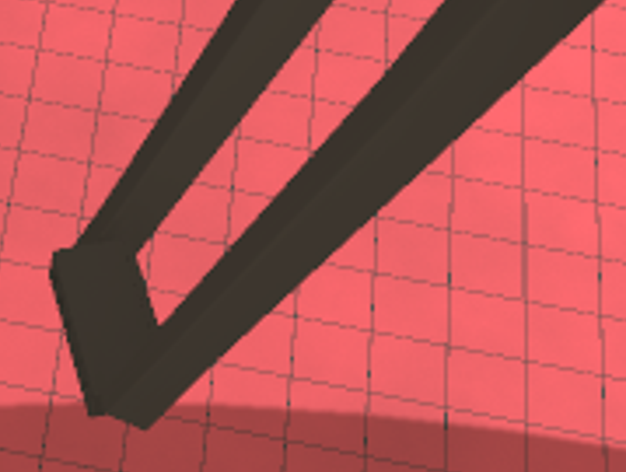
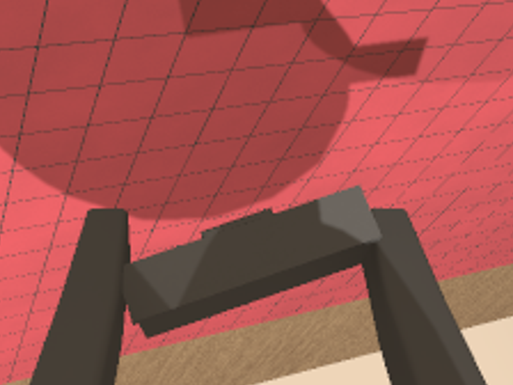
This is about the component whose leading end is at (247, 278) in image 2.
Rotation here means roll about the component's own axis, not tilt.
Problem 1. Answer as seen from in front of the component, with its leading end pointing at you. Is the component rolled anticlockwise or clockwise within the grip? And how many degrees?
19 degrees clockwise
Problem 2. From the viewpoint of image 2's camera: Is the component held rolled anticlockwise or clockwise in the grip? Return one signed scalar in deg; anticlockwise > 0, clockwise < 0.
+19
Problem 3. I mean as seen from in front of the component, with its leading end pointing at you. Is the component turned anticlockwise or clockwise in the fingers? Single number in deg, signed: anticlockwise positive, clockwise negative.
-19
